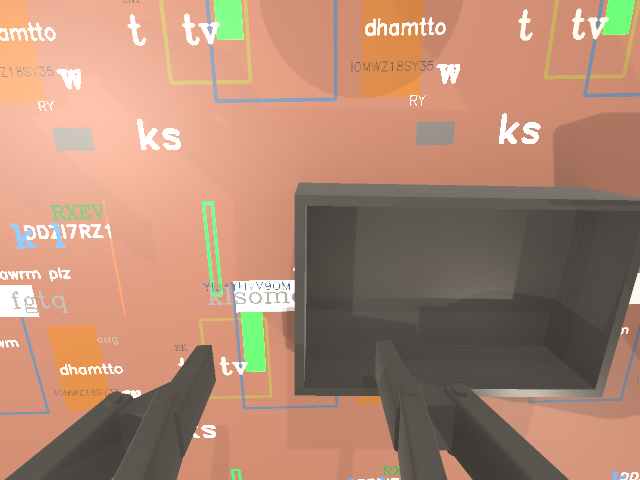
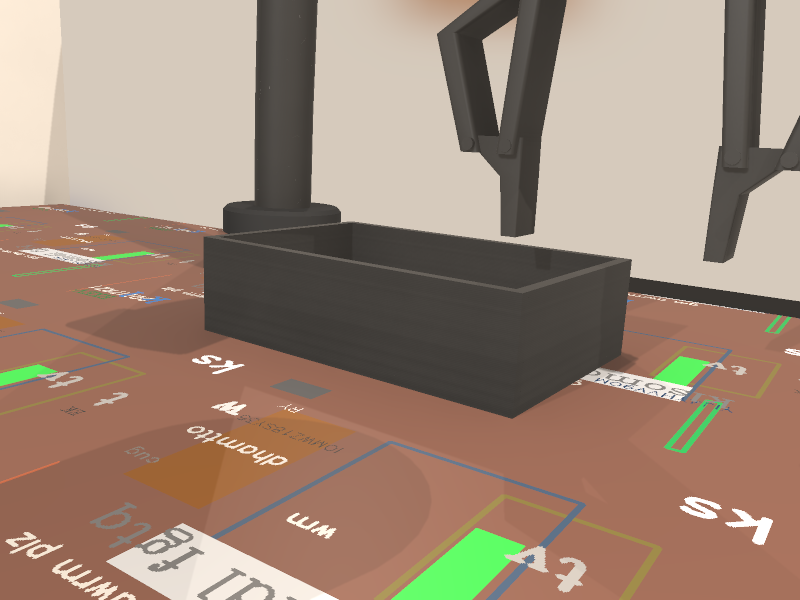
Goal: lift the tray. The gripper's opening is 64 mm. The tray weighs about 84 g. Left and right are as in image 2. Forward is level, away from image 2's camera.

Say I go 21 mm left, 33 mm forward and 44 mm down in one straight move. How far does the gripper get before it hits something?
About 47 mm
